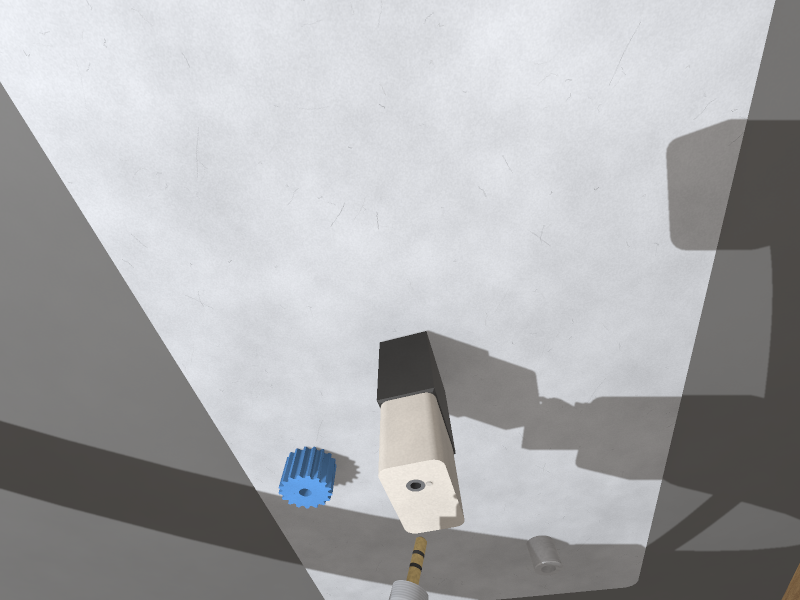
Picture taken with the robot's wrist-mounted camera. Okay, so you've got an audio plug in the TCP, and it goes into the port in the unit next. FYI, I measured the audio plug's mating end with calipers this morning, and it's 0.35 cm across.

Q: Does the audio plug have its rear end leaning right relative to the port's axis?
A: No
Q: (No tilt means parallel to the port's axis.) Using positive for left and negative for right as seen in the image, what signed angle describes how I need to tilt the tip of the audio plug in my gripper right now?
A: 17°
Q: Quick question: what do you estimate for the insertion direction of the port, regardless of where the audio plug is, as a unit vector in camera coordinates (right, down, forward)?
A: [0.00, -0.49, 0.87]
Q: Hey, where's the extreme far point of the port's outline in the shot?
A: [415, 488]
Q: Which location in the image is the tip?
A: [421, 539]
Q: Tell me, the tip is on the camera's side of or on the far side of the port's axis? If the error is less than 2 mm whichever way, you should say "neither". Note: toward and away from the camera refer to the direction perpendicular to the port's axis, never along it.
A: neither
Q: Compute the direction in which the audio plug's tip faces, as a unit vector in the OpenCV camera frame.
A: [0.29, -0.46, 0.84]
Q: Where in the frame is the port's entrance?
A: [415, 485]
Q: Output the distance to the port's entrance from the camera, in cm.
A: 14.3 cm
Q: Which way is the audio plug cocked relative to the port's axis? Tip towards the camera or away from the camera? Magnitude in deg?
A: Away, 2°
